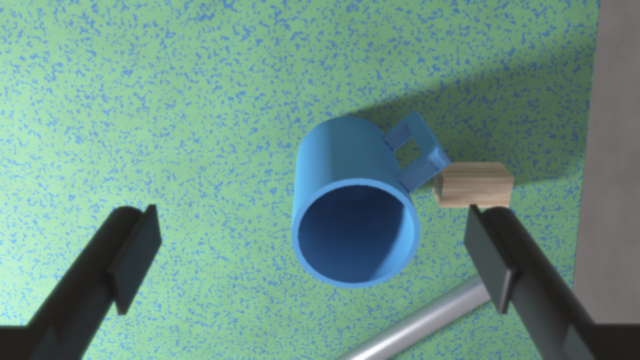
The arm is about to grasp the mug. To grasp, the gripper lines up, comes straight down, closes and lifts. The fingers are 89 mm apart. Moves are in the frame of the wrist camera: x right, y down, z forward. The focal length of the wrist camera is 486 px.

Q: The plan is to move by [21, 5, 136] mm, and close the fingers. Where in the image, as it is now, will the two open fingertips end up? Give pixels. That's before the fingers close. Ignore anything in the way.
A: [275, 210] and [431, 210]

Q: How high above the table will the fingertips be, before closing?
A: 79 mm

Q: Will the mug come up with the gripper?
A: Yes

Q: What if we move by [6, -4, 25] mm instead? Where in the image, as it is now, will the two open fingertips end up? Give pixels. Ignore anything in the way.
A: [202, 205] and [462, 206]

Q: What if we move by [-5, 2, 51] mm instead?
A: [189, 217] and [413, 217]

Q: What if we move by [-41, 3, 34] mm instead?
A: [76, 223] and [324, 223]

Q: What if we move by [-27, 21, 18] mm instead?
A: [96, 284] and [367, 283]
